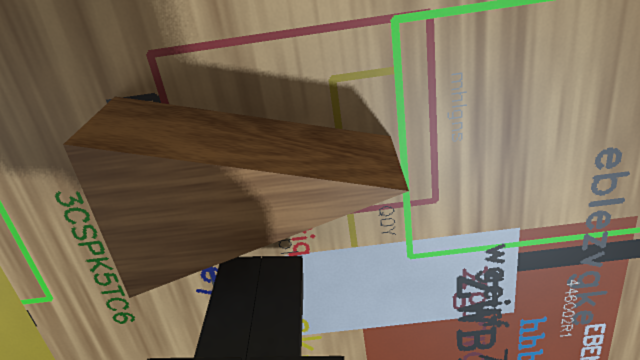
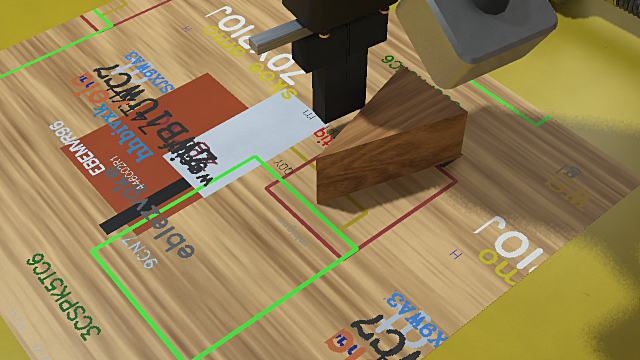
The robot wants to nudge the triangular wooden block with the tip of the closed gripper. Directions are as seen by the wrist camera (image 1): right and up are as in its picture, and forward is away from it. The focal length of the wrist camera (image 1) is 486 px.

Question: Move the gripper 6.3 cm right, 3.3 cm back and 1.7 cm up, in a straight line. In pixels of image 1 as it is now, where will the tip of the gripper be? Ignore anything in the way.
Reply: [497, 223]

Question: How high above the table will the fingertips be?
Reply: 3.2 cm

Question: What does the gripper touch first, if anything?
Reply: Nothing

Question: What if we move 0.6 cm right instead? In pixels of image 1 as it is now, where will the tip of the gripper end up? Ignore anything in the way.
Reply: [280, 268]

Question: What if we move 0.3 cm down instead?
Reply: [263, 278]

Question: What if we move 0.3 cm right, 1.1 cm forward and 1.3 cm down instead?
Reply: [275, 301]
